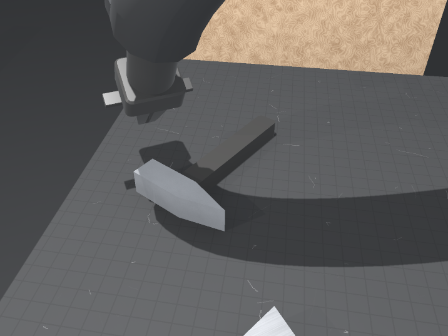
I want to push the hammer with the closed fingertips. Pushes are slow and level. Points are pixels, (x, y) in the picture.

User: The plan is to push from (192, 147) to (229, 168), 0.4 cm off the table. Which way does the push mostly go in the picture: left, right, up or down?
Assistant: right

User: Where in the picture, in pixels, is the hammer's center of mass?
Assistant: (179, 188)

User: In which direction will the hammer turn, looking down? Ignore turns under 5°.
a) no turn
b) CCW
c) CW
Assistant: c
